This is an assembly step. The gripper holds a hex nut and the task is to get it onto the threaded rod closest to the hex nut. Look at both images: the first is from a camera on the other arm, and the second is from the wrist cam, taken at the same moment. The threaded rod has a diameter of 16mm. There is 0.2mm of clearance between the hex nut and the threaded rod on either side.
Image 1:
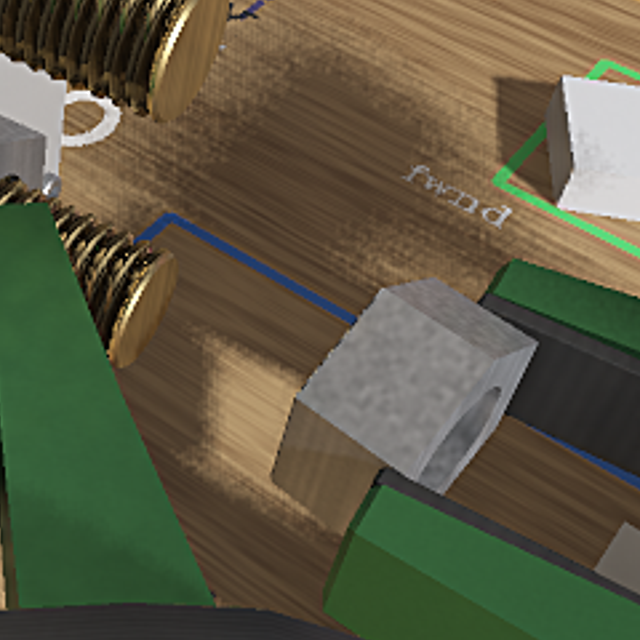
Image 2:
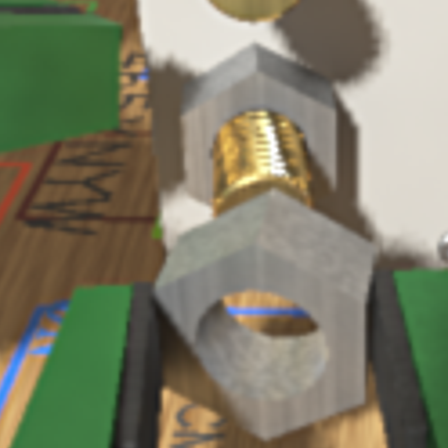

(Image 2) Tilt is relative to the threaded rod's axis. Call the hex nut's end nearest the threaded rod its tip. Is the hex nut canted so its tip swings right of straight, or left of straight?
Right
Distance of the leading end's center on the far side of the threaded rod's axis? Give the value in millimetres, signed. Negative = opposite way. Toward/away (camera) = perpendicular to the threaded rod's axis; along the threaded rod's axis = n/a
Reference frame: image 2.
-3.8
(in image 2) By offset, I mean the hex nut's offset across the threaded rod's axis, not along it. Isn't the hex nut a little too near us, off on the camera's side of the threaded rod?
Yes
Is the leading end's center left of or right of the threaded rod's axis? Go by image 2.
right
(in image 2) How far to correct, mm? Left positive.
1.5 mm
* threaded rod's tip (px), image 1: [148, 312]
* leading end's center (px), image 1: [350, 376]
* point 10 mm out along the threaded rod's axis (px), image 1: [222, 349]
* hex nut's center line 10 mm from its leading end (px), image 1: [425, 429]
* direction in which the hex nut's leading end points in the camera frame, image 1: [-0.70, -0.54, 0.47]
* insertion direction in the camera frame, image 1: [-0.83, -0.42, 0.36]
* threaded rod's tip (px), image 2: [264, 221]
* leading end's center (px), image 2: [279, 287]
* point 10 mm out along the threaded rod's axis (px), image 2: [266, 255]
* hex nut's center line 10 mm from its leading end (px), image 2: [265, 330]
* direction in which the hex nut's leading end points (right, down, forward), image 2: [0.15, -0.58, 0.80]
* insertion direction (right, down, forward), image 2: [-0.05, -0.58, 0.81]
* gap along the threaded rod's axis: 24.6 mm
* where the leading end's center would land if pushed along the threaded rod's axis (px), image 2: [272, 199]
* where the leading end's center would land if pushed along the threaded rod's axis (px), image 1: [158, 284]
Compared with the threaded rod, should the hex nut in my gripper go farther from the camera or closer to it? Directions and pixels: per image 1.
It should go farther from the camera.
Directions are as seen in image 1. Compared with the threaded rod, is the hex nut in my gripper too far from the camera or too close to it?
It's too close to the camera.
